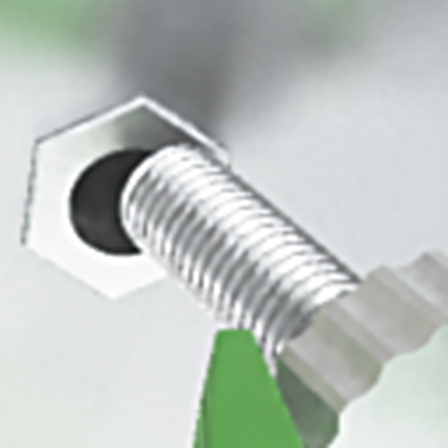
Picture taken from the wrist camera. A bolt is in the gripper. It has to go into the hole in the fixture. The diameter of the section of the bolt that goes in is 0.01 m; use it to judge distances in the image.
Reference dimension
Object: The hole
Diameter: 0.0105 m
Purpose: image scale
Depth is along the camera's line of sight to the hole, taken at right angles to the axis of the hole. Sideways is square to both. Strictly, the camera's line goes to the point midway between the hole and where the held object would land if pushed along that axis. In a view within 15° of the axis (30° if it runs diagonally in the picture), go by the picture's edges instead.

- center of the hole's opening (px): (127, 203)
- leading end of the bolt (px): (170, 195)
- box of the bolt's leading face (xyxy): [119, 144, 220, 245]
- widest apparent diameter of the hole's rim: 122 px
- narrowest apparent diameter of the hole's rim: 106 px
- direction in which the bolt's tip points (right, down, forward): [-0.29, -0.49, 0.82]
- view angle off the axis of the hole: 27°
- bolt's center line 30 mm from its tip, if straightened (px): (245, 372)
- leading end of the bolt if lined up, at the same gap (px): (132, 217)
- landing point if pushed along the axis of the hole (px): (164, 182)
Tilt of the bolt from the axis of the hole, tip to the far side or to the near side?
near side
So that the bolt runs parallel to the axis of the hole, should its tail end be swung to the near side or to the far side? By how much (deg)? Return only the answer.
near side, 9°
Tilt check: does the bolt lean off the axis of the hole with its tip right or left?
left
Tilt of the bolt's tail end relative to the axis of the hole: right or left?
right
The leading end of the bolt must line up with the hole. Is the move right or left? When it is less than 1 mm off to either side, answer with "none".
left
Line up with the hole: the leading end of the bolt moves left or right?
left
